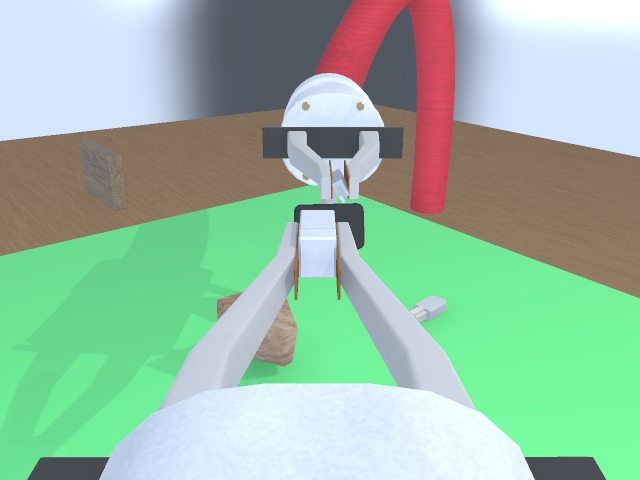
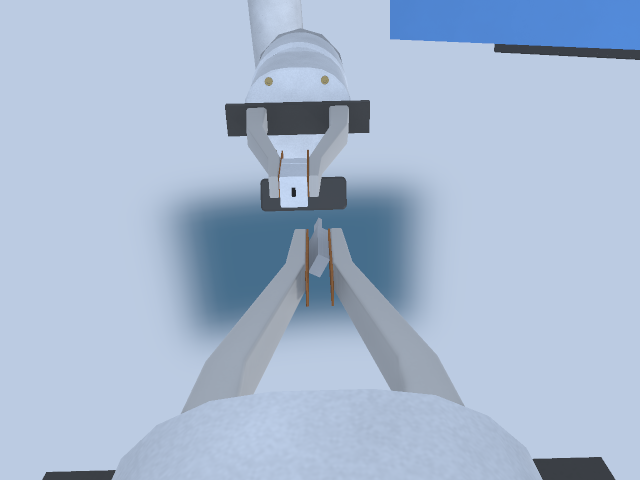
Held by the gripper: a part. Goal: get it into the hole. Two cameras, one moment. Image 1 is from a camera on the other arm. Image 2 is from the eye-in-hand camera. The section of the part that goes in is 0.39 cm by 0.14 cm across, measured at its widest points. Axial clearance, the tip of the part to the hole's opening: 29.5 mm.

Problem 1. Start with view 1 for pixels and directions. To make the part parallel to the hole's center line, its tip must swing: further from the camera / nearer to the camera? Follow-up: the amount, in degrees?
4.1 degrees further
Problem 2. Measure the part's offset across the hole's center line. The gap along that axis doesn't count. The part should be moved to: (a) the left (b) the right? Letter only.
a
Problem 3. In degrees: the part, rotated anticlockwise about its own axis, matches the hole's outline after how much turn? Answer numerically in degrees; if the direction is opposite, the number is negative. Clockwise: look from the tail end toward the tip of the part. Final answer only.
27.8
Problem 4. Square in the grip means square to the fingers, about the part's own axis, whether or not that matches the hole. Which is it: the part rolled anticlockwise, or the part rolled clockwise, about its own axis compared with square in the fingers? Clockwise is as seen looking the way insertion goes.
clockwise
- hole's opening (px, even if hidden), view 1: (317, 228)
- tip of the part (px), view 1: (342, 199)
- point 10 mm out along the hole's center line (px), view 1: (317, 218)
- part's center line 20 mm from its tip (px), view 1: (340, 186)
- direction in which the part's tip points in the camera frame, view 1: [0.01, 0.35, -0.94]
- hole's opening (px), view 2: (293, 192)
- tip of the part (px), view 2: (317, 221)
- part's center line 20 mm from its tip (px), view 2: (318, 243)
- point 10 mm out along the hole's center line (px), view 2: (293, 201)
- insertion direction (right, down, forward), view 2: [-0.02, -0.47, 0.88]
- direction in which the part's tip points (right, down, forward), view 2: [-0.01, -0.41, 0.91]
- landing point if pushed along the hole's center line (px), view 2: (316, 191)
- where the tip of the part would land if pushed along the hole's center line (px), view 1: (345, 228)
